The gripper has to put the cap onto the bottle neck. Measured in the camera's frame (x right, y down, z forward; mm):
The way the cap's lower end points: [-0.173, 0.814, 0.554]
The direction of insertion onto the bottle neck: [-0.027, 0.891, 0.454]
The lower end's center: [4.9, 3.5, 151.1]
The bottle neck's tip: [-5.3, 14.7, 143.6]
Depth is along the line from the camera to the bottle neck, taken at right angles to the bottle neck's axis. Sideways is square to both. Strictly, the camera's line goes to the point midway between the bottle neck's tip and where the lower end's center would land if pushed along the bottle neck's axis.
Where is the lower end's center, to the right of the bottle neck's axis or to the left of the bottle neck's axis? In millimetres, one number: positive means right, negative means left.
10
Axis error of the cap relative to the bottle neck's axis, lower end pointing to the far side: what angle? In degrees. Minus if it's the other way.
7.1
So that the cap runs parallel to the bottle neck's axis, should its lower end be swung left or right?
Right
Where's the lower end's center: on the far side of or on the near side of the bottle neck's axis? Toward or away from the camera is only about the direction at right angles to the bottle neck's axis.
Far side
